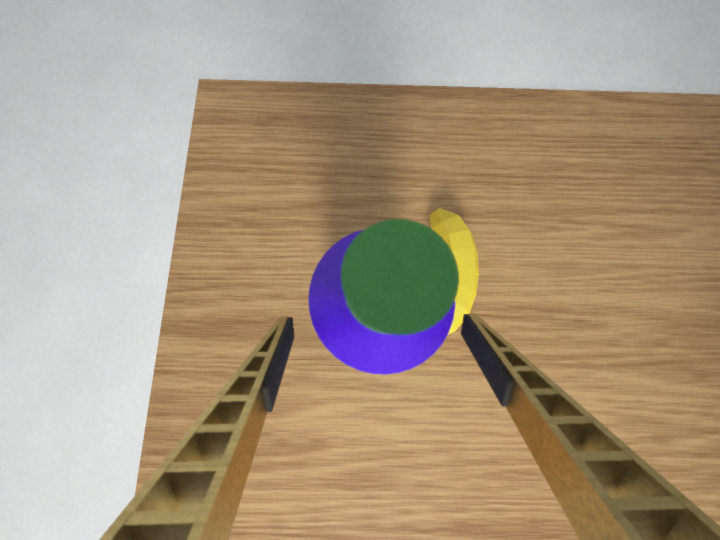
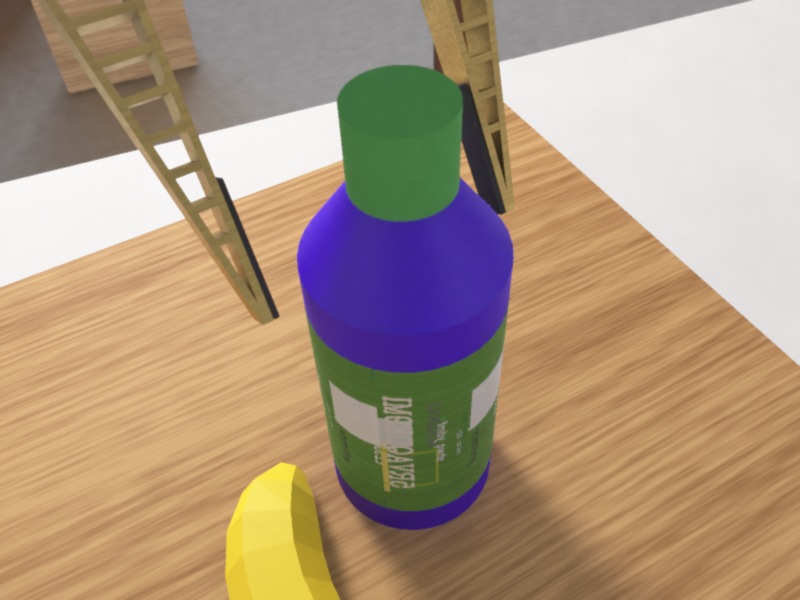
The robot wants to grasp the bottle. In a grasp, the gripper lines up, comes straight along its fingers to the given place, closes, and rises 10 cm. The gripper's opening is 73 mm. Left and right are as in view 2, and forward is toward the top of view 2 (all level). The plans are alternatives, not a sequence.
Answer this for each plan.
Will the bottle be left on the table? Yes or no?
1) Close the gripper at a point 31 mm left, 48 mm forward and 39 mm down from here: Yes
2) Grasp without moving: No
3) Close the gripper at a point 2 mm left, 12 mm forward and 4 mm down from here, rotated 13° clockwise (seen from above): Yes
